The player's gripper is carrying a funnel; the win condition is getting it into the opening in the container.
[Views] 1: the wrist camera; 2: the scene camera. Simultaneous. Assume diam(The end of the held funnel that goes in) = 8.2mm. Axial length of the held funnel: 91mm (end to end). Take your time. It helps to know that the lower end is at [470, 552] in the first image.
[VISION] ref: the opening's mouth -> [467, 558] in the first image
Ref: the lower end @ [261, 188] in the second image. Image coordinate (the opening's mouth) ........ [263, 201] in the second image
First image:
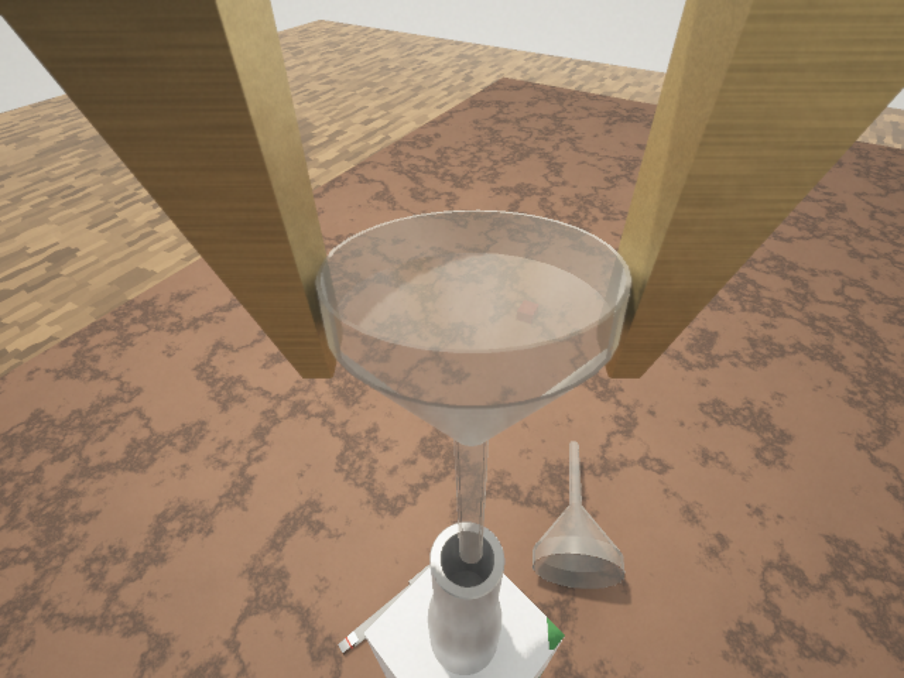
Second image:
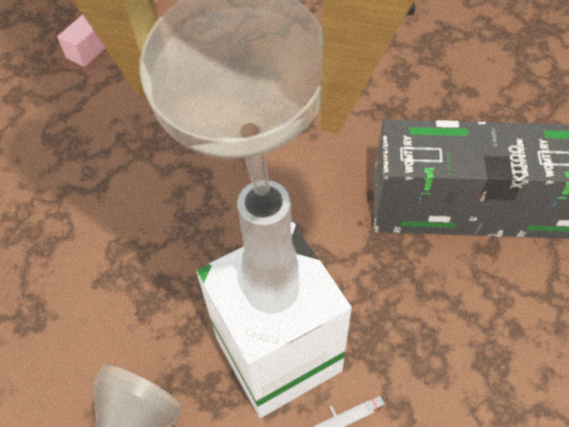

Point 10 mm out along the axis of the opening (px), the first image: [467, 544]
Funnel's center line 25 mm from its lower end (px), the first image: [470, 497]
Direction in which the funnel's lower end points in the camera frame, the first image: [0.02, 0.82, 0.57]
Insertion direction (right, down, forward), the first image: [0.01, 0.71, 0.71]
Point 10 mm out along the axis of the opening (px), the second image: [262, 187]
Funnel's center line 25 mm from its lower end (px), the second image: [255, 161]
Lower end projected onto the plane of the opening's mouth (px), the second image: [262, 198]
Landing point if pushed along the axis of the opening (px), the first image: [470, 562]
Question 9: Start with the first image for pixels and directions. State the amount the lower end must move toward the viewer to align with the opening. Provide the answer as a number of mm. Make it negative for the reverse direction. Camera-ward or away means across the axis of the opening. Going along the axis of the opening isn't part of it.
-1.2
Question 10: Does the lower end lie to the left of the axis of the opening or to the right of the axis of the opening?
Right
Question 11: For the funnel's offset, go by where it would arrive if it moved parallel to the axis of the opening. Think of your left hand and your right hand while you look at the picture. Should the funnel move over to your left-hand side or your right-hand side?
It should move over to the left-hand side.
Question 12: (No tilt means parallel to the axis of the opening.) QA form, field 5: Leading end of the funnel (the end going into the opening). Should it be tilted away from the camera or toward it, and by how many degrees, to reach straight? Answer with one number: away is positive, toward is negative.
10°
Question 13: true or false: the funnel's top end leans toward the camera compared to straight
false
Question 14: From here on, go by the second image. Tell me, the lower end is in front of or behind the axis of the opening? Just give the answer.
Behind
